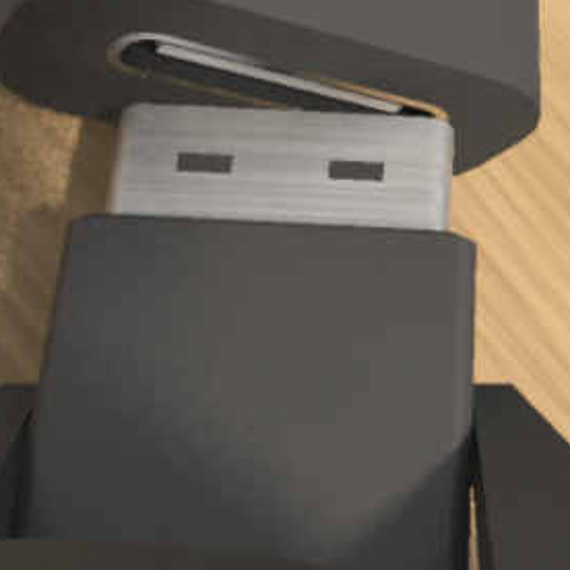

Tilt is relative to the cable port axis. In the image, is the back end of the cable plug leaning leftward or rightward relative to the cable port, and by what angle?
Leftward, 2°
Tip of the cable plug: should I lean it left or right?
Left.
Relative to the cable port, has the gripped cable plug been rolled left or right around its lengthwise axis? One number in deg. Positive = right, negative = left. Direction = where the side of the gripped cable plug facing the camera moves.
-29
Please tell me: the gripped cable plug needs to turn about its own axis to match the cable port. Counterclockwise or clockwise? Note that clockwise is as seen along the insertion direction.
Clockwise
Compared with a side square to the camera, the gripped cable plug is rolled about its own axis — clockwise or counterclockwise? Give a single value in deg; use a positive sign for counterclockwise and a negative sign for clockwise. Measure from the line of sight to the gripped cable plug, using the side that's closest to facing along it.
6
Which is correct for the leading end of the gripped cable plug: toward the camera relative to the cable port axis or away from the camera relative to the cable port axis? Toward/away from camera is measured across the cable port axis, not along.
Away
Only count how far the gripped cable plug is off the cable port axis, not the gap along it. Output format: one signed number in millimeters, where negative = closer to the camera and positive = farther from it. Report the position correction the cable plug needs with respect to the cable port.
-1.0
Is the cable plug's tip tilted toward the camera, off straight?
No.
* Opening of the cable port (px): [283, 89]
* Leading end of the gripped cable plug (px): [288, 124]
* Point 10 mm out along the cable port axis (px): [275, 210]
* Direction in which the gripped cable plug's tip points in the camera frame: [0.05, -0.86, 0.52]
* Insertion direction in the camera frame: [0.03, -0.90, 0.43]
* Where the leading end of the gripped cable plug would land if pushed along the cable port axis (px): [289, 94]
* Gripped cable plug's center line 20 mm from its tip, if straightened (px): [272, 382]
